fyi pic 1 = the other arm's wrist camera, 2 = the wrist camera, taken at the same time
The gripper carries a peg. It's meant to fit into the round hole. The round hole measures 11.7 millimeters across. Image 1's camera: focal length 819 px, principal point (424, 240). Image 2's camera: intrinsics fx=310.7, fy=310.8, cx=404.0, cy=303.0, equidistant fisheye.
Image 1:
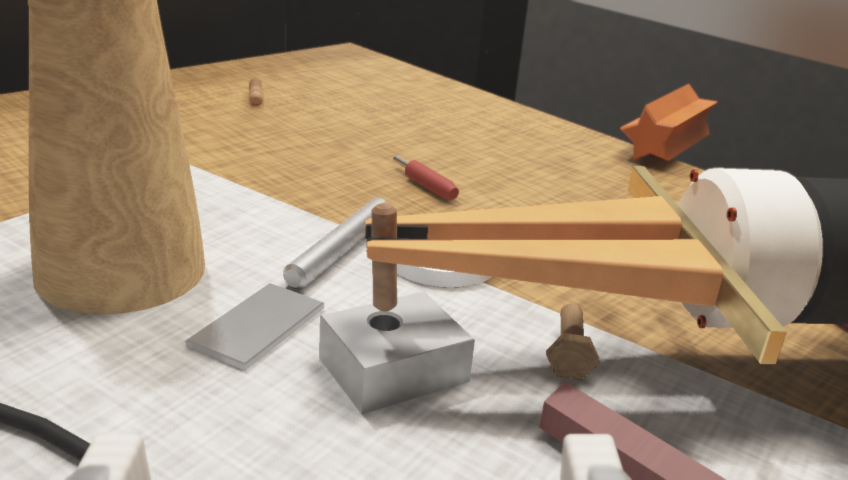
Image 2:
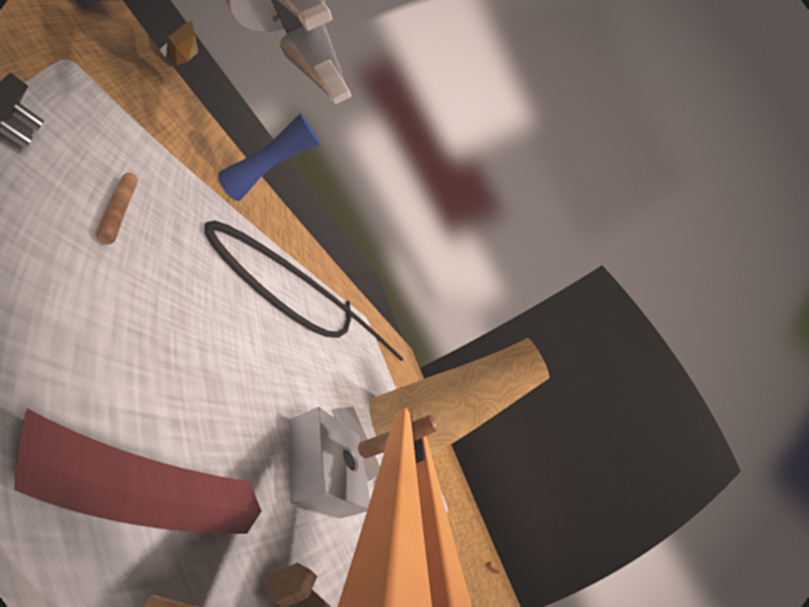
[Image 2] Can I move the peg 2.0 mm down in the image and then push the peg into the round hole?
Not yet. Tilt the peg's back end 5 degrees towards the camera, pivoting on its leading end. Then make that move, and guide it straight in.
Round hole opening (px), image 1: (385, 320)
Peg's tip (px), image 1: (385, 307)
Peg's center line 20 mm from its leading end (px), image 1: (384, 258)
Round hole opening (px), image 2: (350, 459)
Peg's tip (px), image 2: (360, 451)
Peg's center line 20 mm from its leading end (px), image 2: (396, 437)
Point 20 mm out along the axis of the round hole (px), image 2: (384, 446)
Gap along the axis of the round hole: 7.2 mm
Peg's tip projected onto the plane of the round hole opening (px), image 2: (348, 455)
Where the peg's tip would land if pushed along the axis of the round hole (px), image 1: (383, 323)
